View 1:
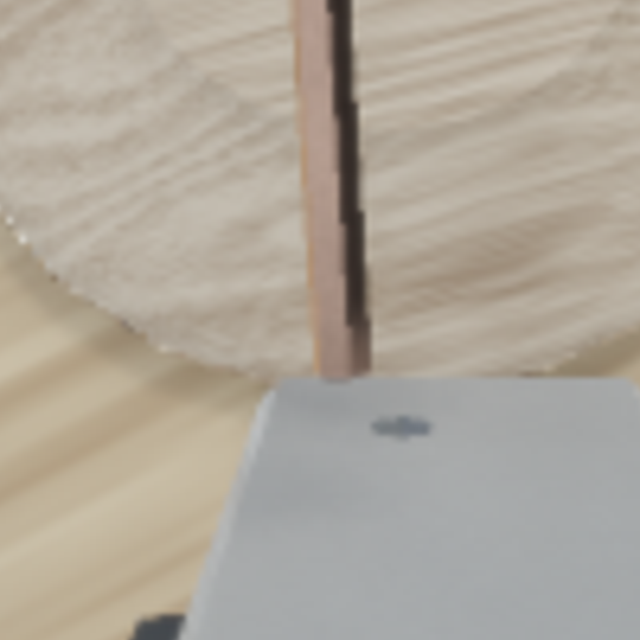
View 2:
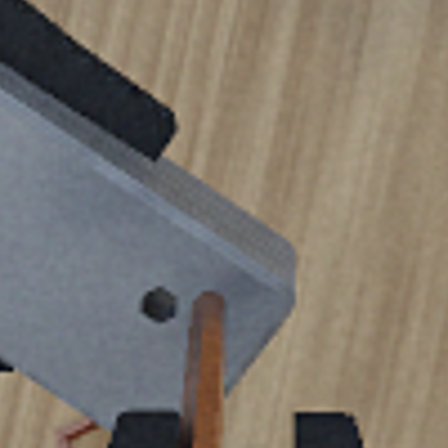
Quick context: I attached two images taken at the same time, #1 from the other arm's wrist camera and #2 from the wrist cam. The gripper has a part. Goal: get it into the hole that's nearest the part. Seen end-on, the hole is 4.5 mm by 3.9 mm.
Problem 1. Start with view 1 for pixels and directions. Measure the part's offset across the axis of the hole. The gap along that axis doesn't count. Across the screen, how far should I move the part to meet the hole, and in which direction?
4 mm to the right

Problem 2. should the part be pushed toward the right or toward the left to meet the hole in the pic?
toward the right

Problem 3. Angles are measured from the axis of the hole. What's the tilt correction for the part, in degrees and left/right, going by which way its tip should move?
3° left

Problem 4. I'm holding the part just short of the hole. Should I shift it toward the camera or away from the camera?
I should shift it toward the camera.

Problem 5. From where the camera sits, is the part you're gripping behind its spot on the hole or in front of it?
Behind
